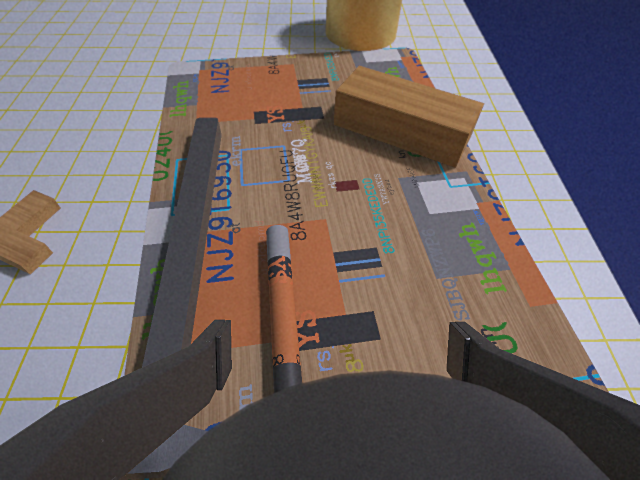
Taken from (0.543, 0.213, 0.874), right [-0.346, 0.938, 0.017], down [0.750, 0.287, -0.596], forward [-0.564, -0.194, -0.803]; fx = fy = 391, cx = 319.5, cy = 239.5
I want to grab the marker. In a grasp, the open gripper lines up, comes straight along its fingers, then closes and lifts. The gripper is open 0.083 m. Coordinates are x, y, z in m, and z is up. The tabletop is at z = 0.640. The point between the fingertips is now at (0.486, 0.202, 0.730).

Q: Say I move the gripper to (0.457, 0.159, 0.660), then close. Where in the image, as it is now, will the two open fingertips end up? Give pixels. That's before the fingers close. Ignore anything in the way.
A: (208, 321) and (349, 322)

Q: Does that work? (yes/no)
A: no

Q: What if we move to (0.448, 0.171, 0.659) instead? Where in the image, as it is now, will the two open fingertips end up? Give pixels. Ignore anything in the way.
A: (233, 314) and (372, 316)

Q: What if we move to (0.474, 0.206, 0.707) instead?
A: (260, 342) and (446, 344)
